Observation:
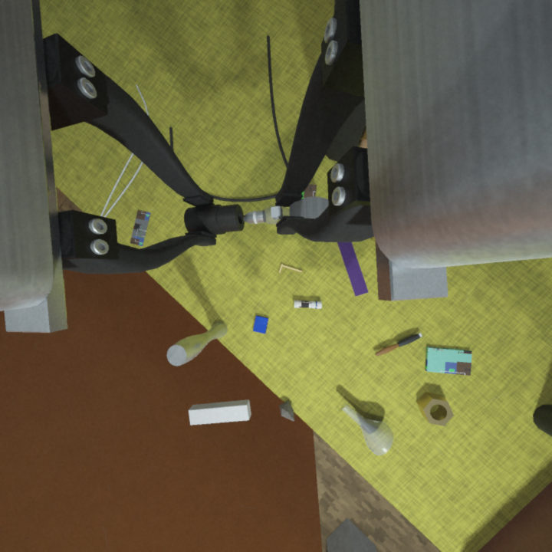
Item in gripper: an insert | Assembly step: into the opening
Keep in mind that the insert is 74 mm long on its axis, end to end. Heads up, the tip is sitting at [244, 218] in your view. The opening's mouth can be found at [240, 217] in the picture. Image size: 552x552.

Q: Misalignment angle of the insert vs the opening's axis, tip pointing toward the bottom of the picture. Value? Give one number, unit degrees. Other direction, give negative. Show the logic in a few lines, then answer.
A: Tip at [244, 218]
50 mm back along its center line: [301, 212]
If it were straight, that would be at [301, 213]
The difference has a component of 0.9 px toward the top of the picture
At about 1.27 px/mm, that's 0.9 / 1.27 = 0.7 mm
Its tail end leans asin(0.7 / 50) = 1° that way, so its tip points toward the bottom of the picture
Final answer: 1
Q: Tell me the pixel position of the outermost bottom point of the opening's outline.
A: [241, 224]
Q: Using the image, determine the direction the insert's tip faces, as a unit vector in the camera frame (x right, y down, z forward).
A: [-0.97, 0.05, 0.22]
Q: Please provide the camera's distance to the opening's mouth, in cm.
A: 19.4 cm
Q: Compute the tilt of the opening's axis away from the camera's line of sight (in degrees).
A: 71°
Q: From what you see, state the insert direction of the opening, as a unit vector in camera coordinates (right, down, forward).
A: [-0.98, 0.04, 0.18]
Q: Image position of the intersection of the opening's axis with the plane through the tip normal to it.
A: [243, 217]
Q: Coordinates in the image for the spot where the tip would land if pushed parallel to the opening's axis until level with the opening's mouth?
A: [241, 218]
